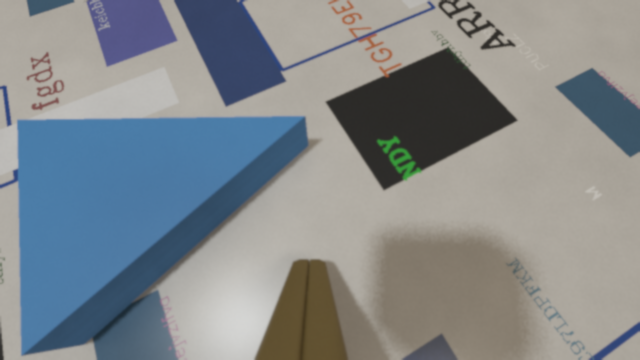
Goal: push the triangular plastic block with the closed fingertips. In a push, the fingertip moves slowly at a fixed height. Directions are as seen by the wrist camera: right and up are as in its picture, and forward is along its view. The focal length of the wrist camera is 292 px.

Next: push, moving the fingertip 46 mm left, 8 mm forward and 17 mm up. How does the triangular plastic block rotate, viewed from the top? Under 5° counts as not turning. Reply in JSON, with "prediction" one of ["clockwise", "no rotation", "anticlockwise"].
{"prediction": "no rotation"}
